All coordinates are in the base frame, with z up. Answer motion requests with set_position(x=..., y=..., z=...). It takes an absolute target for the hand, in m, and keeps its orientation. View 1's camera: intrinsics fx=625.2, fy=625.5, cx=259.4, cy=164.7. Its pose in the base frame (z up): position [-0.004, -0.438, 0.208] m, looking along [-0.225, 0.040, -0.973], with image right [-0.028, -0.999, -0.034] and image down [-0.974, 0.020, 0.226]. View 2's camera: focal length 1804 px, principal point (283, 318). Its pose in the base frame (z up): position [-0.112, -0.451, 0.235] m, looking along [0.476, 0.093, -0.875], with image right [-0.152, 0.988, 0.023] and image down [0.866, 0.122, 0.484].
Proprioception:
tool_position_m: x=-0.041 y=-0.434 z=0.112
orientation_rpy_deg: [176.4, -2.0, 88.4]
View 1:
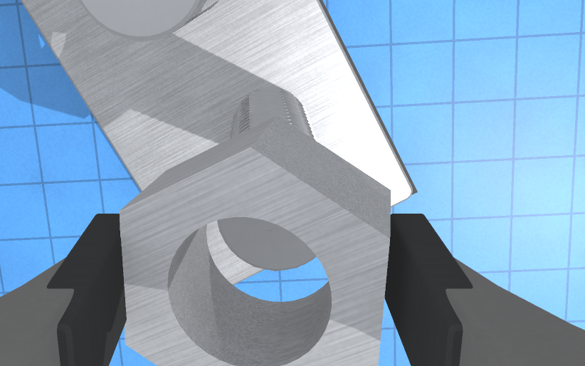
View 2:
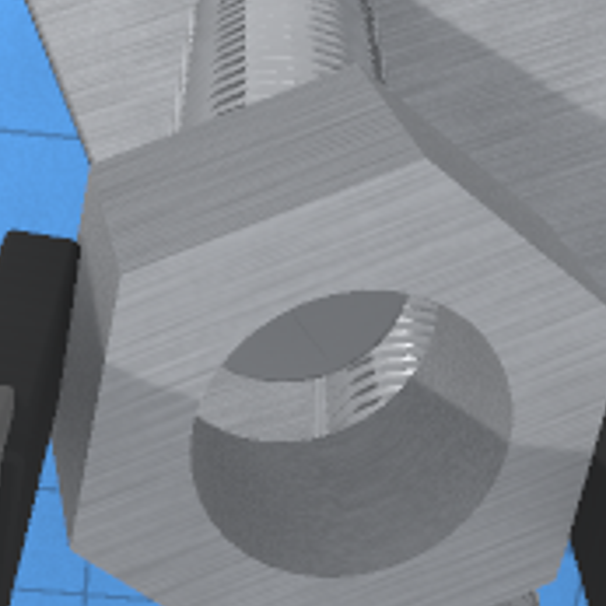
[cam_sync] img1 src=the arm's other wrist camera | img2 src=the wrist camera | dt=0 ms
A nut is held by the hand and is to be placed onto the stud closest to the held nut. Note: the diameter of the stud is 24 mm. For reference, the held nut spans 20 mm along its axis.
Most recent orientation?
[176.4, -2.0, 88.4]
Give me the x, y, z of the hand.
x=-0.041 y=-0.434 z=0.112
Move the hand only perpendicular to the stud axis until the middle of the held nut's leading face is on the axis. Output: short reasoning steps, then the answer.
Now at x=-0.041 y=-0.434 z=0.112
Move by x=0.000 y=-0.001 z=0.000
x: -0.041 + 0.000 = -0.041
y: -0.434 - 0.001 = -0.435
z: 0.112 + 0.000 = 0.112
=> set_position(x=-0.041, y=-0.435, z=0.112)
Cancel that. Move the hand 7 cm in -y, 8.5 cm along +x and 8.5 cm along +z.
set_position(x=0.044, y=-0.504, z=0.197)
